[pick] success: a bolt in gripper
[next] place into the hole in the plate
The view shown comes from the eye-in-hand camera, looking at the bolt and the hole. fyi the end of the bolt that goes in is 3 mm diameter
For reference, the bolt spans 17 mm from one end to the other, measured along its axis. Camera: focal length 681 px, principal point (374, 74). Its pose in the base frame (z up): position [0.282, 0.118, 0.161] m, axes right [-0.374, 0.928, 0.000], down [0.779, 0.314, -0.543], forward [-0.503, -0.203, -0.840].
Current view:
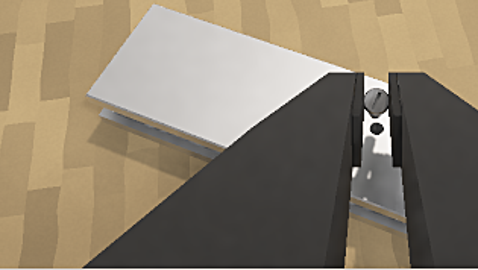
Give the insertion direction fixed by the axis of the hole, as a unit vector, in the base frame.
[0.00, 0.00, -1.00]
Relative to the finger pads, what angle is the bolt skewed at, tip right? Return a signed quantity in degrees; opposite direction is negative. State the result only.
-1
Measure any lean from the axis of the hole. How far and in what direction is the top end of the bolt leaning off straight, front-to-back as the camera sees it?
21° toward the camera
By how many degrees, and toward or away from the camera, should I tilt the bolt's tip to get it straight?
21 degrees, toward the camera.
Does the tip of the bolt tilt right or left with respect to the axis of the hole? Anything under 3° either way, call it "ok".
ok
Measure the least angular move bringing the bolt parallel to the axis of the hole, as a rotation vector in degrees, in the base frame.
[9, -19, 0]
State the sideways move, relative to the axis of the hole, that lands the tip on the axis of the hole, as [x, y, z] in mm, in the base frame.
[0.1, 0.5, 0.0]
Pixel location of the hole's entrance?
(376, 128)
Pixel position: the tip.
(375, 112)
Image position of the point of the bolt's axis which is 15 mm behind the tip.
(376, 102)
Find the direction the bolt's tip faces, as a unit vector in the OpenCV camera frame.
[-0.02, 0.20, 0.98]
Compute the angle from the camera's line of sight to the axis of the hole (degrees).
28°
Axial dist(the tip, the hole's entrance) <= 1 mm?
no
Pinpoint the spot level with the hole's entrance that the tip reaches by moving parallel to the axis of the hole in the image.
(375, 127)
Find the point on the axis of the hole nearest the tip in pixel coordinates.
(376, 113)
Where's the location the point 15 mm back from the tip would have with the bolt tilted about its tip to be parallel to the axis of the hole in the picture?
(375, 78)
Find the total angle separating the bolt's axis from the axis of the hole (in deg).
21°
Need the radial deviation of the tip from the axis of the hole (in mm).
0 mm
